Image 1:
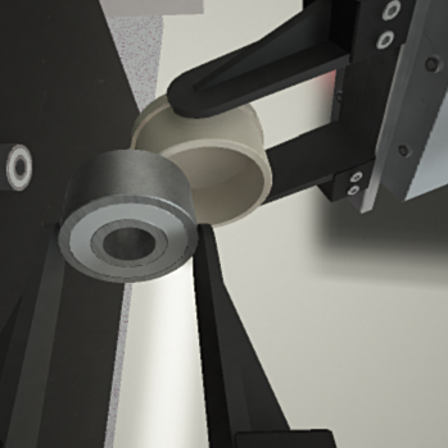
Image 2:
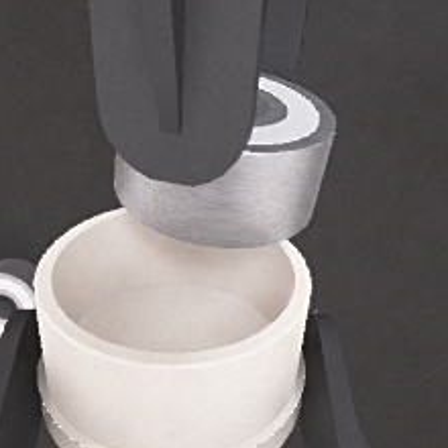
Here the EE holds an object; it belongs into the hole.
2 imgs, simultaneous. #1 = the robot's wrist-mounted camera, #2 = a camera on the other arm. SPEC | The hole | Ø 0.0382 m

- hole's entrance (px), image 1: (202, 191)
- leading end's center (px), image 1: (129, 198)
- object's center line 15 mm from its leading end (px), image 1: (129, 237)
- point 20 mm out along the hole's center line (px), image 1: (210, 246)
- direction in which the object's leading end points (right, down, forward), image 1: [-0.07, -0.66, 0.74]
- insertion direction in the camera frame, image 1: [-0.04, -0.74, 0.68]
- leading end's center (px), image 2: (215, 188)
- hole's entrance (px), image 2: (175, 267)
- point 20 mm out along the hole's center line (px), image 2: (177, 151)
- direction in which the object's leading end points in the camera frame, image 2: [-0.14, 0.82, 0.56]
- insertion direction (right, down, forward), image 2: [-0.05, 0.85, 0.52]
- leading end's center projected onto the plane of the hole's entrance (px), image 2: (214, 202)
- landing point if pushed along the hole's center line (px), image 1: (129, 191)
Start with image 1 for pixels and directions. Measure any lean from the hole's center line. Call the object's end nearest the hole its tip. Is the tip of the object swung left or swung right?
It's swung left.
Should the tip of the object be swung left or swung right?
It should be swung right.
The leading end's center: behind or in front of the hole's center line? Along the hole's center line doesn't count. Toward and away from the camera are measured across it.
in front
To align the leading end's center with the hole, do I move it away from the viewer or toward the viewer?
away
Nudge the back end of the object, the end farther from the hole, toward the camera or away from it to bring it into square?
Away from it
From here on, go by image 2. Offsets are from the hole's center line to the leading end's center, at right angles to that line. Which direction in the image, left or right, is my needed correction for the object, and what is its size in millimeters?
Left, 6.3 mm
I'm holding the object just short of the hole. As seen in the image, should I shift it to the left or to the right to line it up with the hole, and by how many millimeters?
To the left, 6.3 mm
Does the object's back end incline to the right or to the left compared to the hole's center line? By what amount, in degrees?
right, 5°
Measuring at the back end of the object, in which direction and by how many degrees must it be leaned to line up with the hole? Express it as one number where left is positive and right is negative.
+5°
